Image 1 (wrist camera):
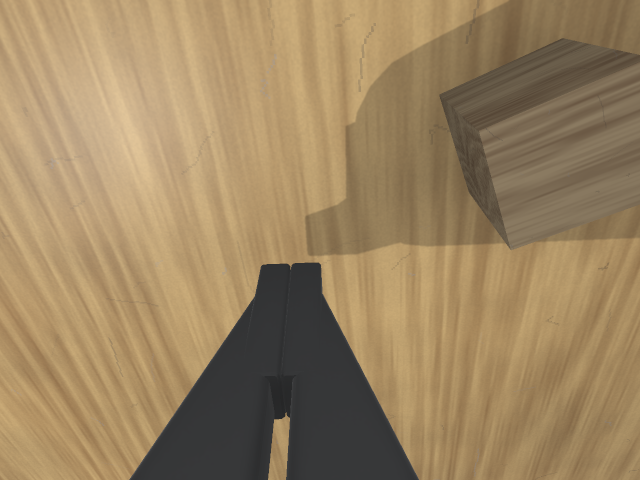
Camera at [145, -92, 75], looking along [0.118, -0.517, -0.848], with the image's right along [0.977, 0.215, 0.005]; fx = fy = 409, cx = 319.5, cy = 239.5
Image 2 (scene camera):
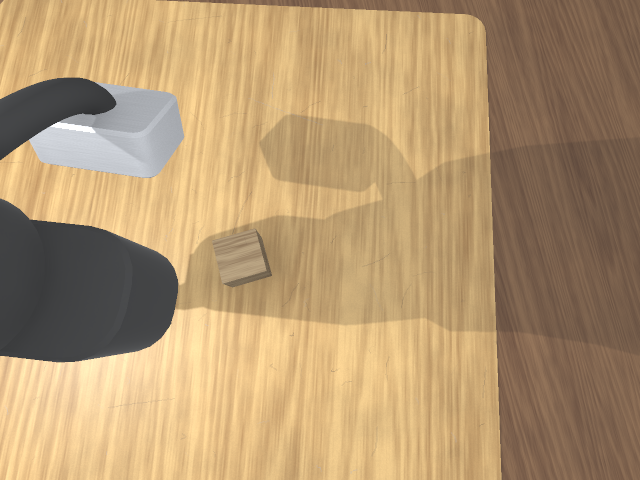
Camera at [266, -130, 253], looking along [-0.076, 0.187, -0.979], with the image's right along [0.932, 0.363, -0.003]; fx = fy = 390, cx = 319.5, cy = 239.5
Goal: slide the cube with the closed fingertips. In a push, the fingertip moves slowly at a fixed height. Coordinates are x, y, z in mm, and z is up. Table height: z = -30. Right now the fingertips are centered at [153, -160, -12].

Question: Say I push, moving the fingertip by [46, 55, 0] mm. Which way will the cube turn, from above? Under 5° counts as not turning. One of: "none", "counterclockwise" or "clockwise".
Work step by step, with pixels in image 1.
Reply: The push goes from [292, 283] to [552, 122].
In image 1, it goes mostly right.
The center of mass is at [537, 141]. Projected to the push's height, it's at [544, 146].
The push's line passes above the center of mass.
Pushing right, above the center of mass, turns it clockwise.
Answer: clockwise
